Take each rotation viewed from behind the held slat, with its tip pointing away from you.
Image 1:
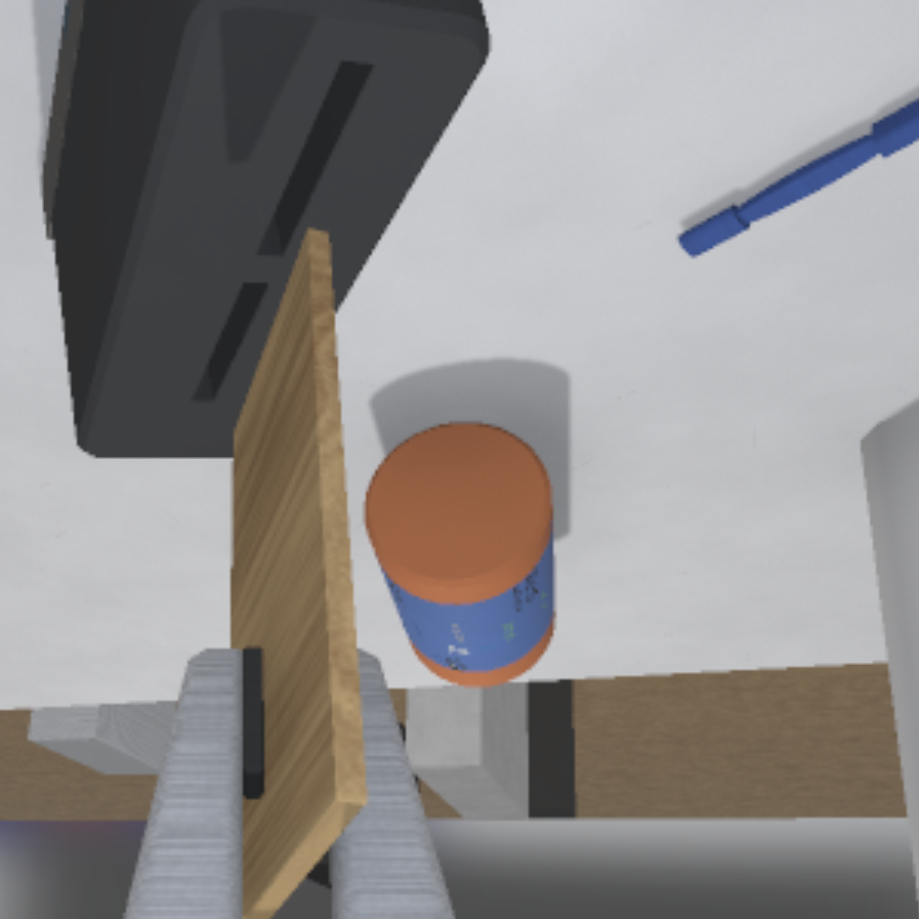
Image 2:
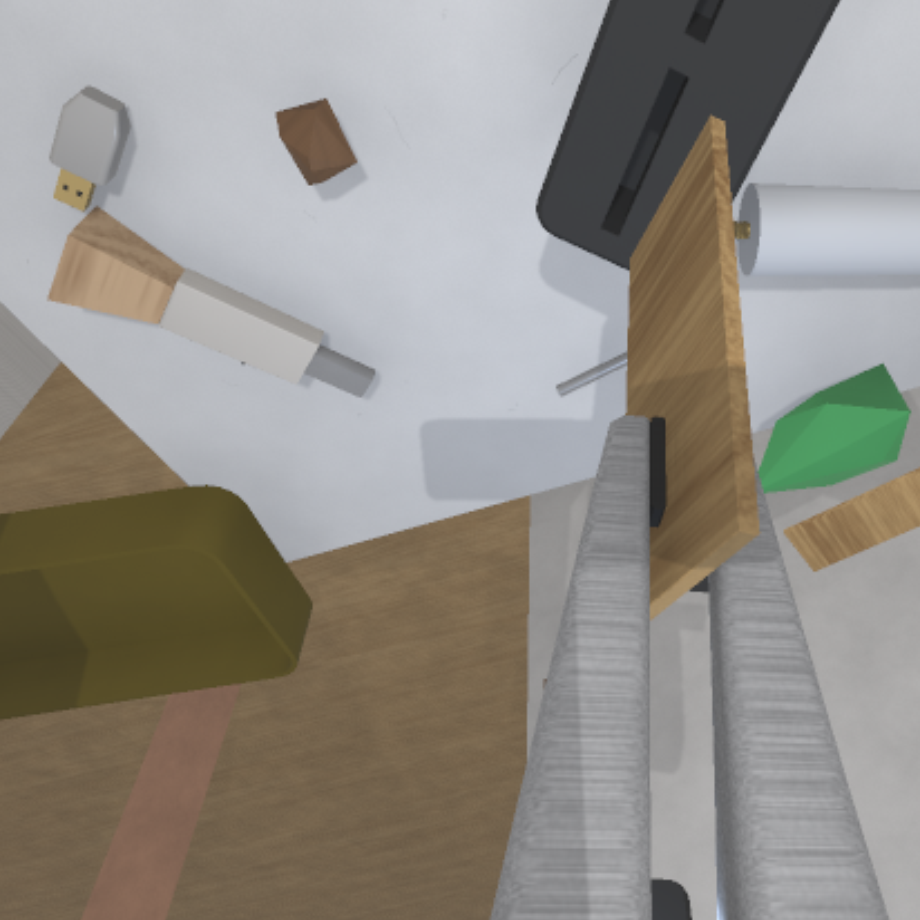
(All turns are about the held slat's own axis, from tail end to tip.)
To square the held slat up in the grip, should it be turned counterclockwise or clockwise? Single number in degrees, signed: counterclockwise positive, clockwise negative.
15.8
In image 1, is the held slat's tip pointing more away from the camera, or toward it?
Away
